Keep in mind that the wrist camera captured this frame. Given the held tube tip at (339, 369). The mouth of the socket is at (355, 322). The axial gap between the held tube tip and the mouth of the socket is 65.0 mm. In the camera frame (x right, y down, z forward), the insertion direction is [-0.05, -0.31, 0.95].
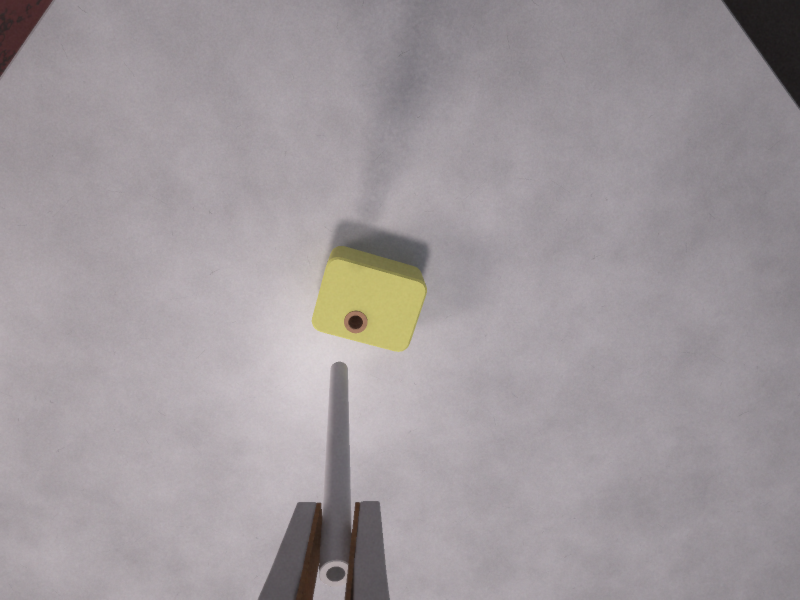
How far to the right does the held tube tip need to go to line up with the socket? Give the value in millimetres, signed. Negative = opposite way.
5
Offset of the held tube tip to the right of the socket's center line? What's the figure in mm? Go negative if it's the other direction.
-5
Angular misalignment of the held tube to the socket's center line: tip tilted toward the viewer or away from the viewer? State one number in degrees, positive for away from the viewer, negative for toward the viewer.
1
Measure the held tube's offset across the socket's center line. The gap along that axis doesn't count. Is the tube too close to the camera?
Yes.
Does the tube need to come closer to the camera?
No.
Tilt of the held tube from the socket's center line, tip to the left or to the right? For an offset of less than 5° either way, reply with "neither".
neither
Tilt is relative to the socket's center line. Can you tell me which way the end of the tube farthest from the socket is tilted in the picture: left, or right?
Right
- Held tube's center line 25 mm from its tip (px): (338, 397)
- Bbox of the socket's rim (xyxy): [348, 315, 362, 329]
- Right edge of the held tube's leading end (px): (347, 370)
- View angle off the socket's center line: 20°
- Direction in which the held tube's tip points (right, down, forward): [-0.11, -0.29, 0.95]
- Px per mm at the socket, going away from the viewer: 1.7
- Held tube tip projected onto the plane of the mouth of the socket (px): (346, 318)
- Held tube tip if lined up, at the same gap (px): (351, 374)
